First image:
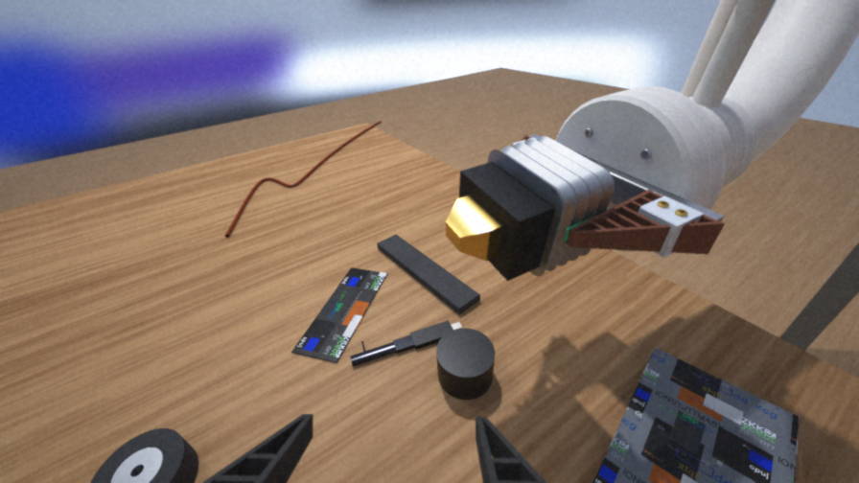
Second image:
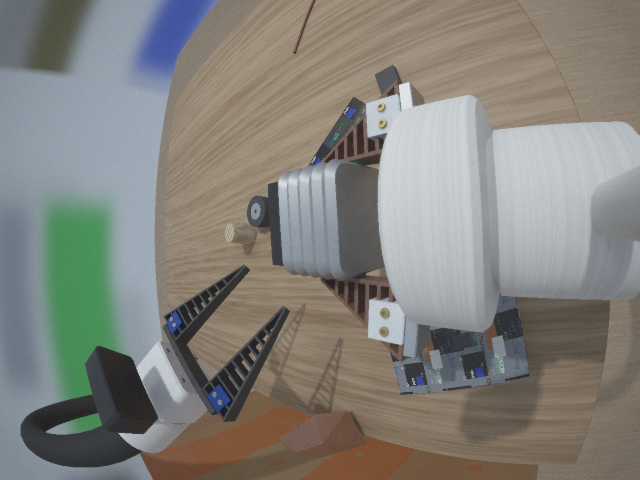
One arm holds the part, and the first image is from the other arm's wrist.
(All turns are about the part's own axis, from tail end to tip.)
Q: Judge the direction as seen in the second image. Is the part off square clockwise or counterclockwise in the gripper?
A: Counterclockwise
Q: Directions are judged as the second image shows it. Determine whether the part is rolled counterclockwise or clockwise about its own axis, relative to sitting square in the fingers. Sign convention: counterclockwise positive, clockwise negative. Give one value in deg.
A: 5
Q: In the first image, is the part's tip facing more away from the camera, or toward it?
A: Toward
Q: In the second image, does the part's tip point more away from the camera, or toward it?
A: Away
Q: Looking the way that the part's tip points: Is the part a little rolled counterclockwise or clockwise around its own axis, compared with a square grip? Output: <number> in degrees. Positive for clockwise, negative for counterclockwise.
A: -5
